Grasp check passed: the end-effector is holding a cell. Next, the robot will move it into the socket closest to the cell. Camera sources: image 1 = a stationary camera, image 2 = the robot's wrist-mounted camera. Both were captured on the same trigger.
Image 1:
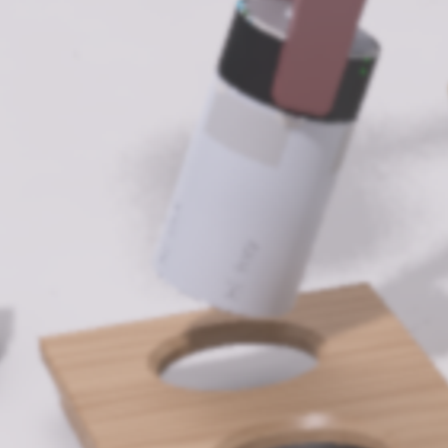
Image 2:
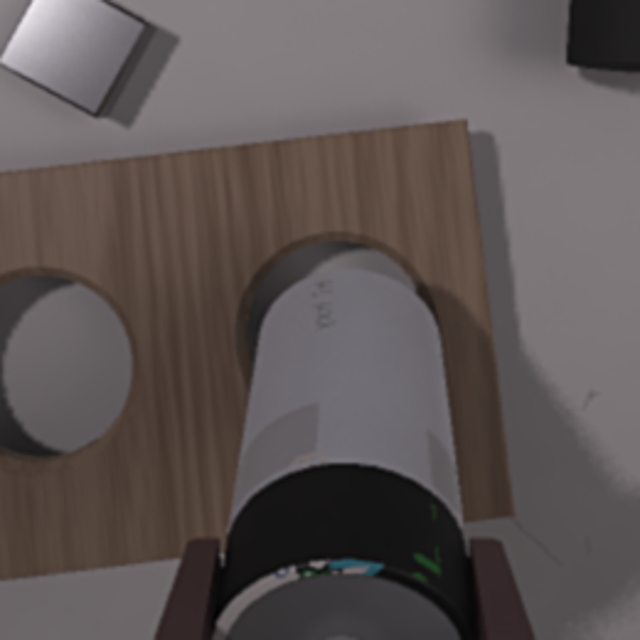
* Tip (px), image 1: [222, 285]
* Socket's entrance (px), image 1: [237, 354]
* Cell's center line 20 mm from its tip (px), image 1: [257, 182]
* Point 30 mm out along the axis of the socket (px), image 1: [221, 195]
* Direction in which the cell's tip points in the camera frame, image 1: [-0.34, 0.88, 0.34]
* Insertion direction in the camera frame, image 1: [0.04, 0.91, 0.41]
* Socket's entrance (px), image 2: [337, 335]
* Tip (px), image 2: [349, 346]
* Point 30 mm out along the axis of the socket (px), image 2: [339, 389]
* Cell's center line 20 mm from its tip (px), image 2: [347, 445]
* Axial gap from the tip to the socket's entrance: 12.8 mm
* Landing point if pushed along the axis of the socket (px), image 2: [347, 327]
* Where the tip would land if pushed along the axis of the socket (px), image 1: [229, 351]

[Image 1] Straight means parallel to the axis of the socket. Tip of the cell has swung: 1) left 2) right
1

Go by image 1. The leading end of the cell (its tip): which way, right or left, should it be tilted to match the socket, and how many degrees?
Right, 23°

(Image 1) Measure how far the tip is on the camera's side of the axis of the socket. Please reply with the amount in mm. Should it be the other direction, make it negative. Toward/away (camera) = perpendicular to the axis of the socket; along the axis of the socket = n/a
-1.5

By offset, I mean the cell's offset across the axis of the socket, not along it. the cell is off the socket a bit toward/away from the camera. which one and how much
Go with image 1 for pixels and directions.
away, 1.5 mm

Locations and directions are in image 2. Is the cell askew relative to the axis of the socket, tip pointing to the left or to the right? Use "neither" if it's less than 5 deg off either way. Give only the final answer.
neither

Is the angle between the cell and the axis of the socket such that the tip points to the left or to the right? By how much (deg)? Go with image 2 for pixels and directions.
2 deg right

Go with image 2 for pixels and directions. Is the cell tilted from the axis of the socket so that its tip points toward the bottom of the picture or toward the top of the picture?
Up

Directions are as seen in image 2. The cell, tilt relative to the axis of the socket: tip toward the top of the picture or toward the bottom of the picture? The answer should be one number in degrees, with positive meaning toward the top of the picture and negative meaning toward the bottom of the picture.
23
